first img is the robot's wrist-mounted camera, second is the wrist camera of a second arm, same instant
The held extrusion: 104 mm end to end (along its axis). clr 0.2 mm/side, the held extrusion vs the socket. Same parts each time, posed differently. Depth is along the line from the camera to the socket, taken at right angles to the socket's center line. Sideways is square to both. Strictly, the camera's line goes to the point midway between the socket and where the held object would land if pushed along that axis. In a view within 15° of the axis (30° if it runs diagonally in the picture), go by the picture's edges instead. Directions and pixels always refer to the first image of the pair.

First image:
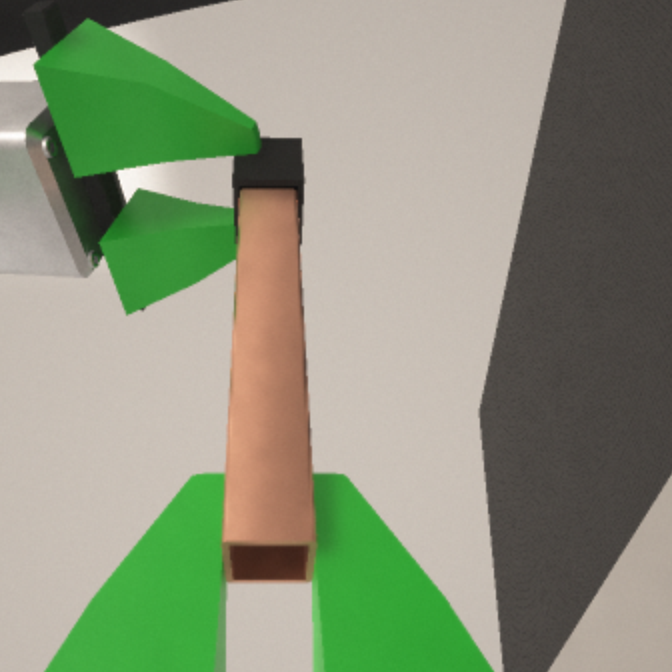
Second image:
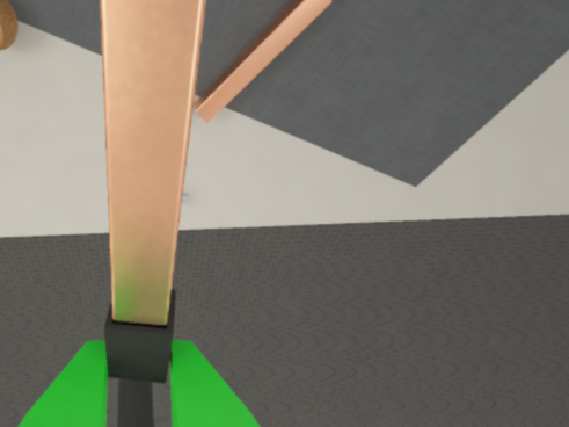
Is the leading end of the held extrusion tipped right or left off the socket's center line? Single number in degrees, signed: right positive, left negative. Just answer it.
0

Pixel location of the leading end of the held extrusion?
(268, 215)

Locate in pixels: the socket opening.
(268, 213)

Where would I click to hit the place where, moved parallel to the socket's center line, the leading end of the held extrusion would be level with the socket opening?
(268, 213)

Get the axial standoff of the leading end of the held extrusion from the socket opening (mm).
1.2

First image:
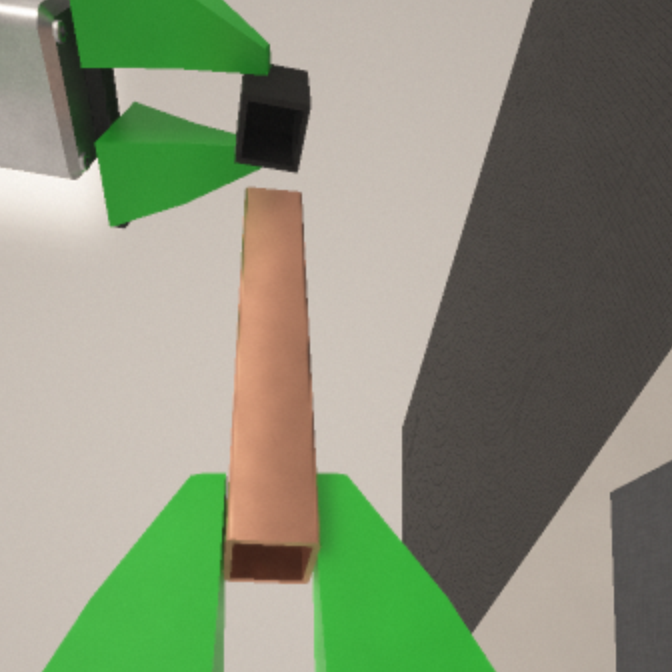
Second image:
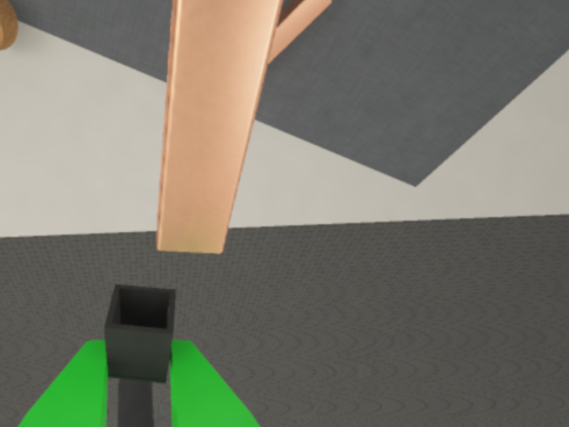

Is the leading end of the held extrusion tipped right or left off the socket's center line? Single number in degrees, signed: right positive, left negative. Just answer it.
0

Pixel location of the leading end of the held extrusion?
(271, 215)

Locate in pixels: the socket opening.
(271, 135)

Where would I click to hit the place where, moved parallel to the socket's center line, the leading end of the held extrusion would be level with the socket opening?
(271, 171)

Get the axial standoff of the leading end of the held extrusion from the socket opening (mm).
23.8

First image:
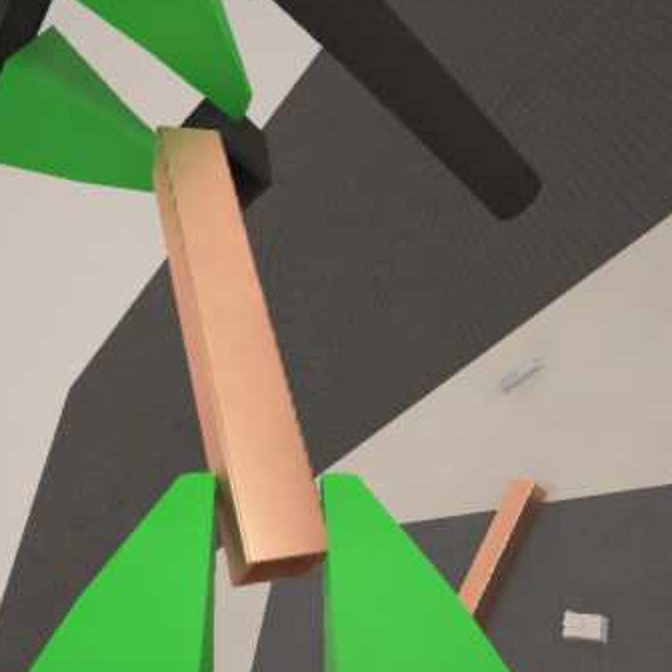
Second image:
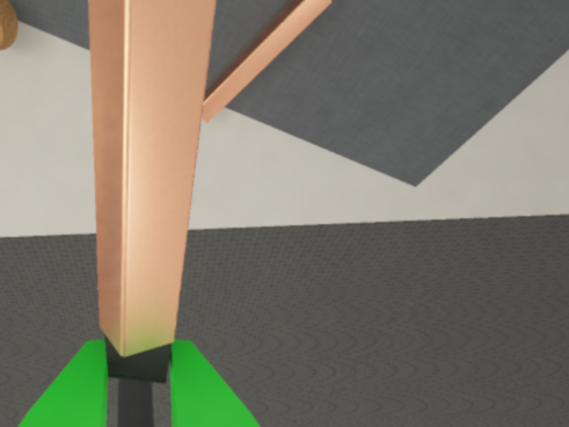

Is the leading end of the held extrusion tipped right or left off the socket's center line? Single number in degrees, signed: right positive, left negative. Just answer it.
-8

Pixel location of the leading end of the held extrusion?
(185, 157)

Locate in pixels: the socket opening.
(221, 185)

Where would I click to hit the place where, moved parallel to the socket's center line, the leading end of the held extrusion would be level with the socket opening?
(185, 152)

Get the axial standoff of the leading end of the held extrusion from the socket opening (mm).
2.2

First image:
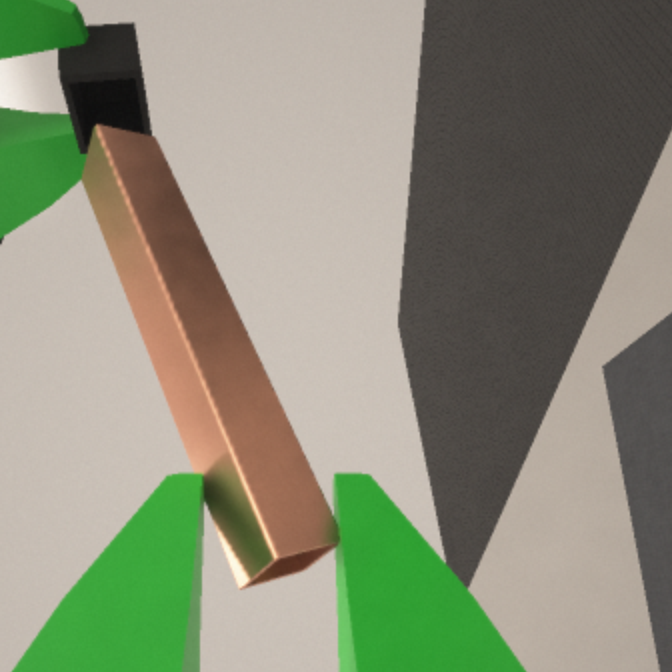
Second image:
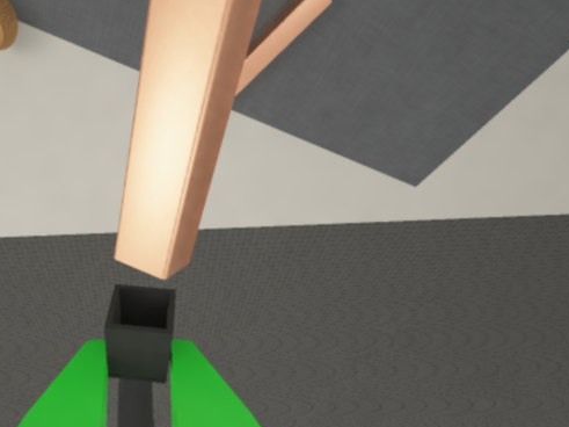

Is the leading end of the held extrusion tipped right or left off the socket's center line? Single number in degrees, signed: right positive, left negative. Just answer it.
-13

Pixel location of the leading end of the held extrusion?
(119, 160)

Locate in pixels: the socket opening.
(109, 113)

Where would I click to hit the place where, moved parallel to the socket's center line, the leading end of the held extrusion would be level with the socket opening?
(115, 122)

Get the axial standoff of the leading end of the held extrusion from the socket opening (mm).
15.8

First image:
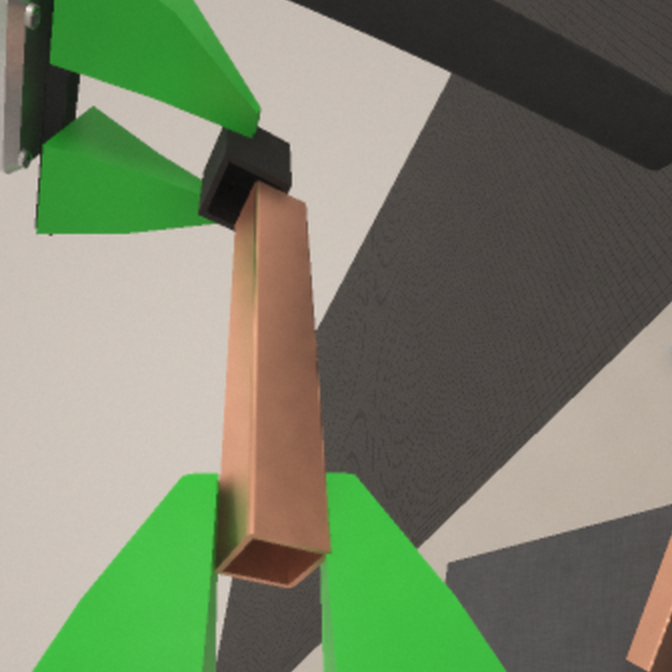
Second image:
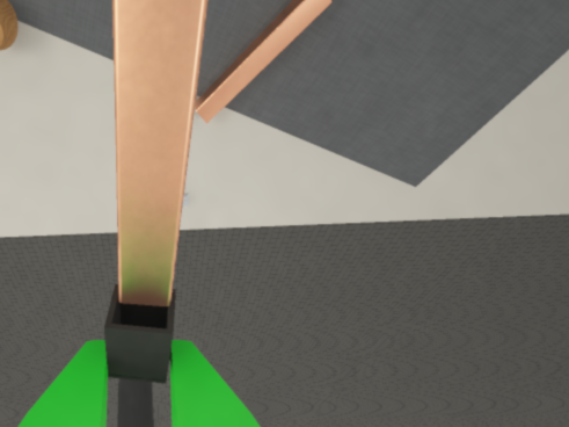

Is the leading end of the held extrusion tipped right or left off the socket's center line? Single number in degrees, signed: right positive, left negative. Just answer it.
0

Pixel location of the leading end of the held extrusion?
(270, 215)

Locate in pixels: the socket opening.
(244, 200)

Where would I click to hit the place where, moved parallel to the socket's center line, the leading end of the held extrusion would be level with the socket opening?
(270, 214)

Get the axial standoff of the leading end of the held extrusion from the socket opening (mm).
0.6

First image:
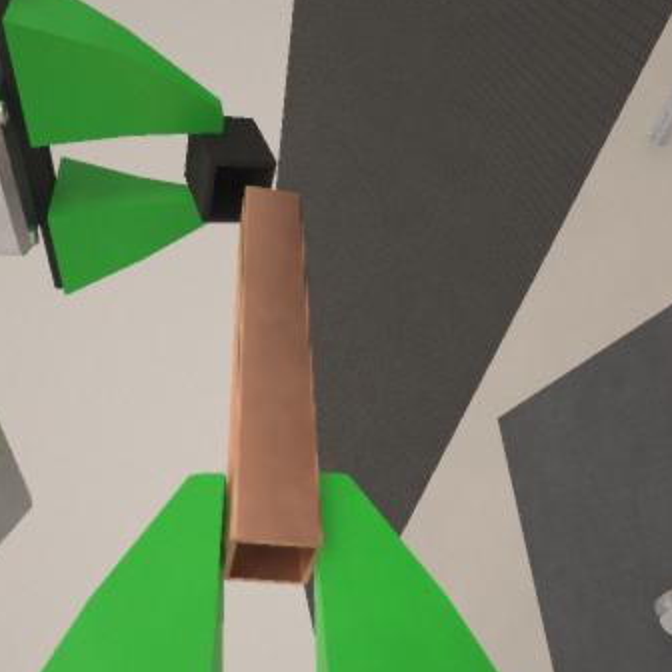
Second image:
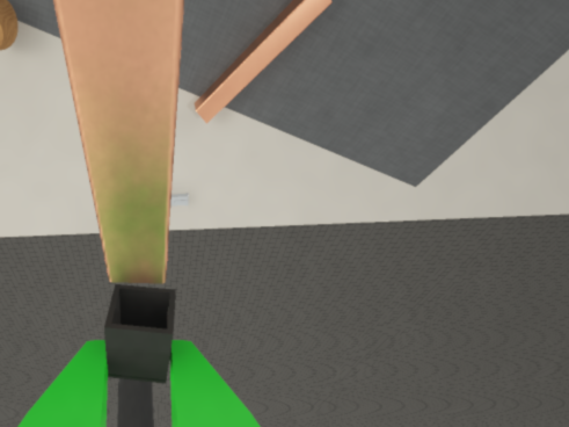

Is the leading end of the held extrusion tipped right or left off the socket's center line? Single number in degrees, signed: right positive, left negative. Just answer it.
14

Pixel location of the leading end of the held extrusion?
(269, 215)

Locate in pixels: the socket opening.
(239, 193)

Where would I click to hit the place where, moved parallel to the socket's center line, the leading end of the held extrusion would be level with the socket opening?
(255, 187)

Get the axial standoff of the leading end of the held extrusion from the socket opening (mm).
13.2
